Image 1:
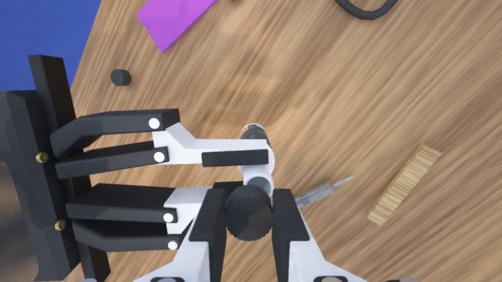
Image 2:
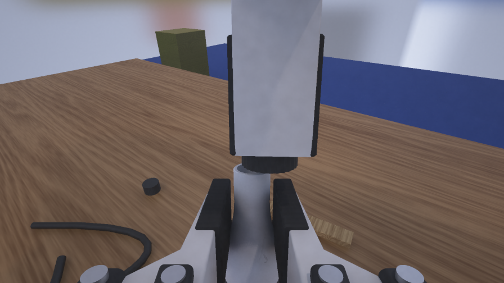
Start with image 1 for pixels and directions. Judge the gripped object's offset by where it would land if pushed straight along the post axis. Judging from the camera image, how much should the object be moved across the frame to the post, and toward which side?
4.4 mm toward the right

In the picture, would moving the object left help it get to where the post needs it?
No

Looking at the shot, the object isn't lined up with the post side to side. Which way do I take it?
Right

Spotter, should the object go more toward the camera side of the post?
Yes

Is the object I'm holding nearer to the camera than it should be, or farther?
It's farther than it should be.

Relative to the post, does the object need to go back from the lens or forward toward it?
Forward toward the lens, 5.9 mm.
